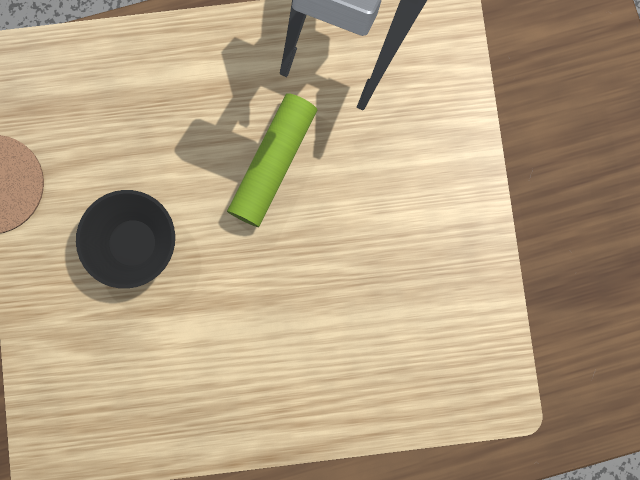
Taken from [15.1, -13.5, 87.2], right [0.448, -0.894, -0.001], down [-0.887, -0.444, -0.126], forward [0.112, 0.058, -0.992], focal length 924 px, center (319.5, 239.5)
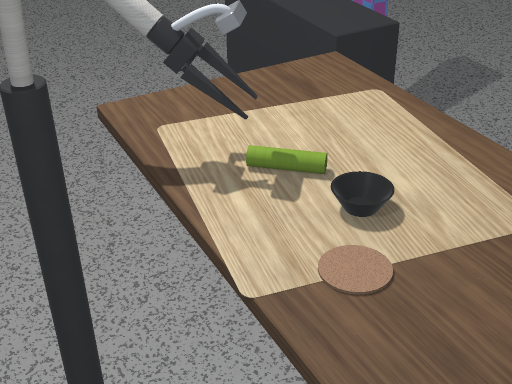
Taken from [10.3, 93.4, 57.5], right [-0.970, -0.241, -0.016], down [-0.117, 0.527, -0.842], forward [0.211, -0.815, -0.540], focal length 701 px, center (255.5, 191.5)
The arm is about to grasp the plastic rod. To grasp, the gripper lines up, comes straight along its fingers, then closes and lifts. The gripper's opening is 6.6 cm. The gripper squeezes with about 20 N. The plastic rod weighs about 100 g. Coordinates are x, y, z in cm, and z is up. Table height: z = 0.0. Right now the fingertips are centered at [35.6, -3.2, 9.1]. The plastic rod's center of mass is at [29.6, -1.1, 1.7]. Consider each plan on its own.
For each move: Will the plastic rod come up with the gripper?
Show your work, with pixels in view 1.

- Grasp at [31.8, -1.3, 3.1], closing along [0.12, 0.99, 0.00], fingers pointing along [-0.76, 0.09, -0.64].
Open fingertips: [255, 117] and [314, 156]
Their height above the table: 3.1 cm
Way in: clear.
The fingers overlap it by 0.7 cm from their tips.
They meet a corner or a slope.
That's too steep for friction to hold.
Answer: No

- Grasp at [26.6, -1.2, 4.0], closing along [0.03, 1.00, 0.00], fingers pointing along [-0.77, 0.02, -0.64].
Open fingertips: [226, 167] and [289, 200]
Their height above the table: 4.0 cm
Way in: clear.
Between the pads: nothing. They close 0.6 cm to the side of it.
Answer: No
